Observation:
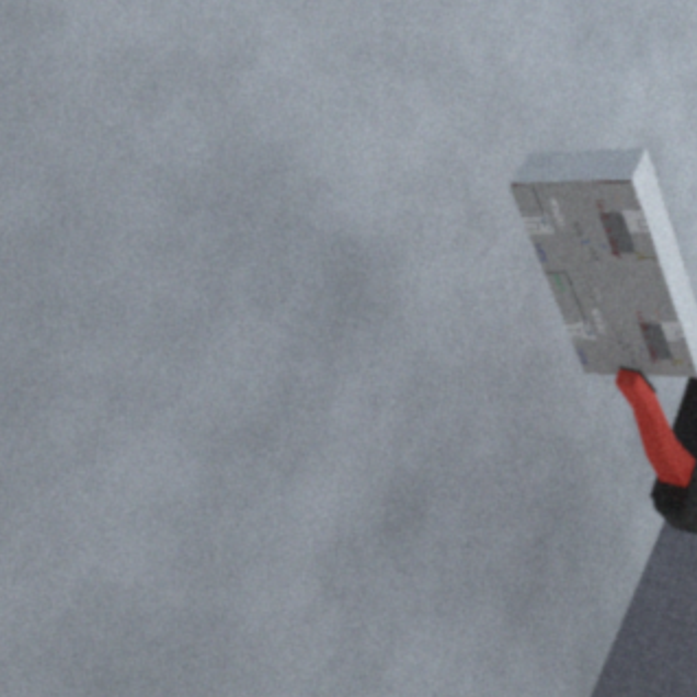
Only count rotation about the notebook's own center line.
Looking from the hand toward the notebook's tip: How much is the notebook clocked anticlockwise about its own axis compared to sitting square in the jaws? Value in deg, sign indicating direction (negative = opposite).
-10
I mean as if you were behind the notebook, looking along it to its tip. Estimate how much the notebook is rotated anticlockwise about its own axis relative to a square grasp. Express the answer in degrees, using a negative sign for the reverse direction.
-10
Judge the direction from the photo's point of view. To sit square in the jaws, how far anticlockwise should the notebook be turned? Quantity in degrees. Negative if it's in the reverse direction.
-10
